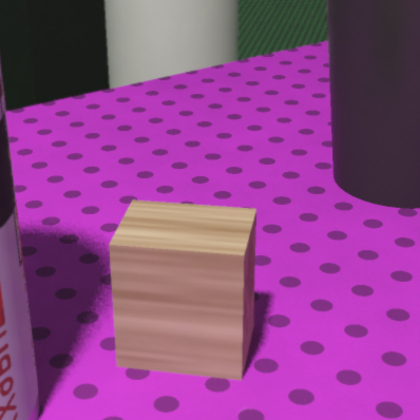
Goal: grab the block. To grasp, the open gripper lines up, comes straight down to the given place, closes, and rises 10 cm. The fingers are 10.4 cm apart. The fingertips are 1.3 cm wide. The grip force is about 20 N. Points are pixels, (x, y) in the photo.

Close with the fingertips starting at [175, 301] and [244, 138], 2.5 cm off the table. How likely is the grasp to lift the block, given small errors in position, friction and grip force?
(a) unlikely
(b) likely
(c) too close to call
c
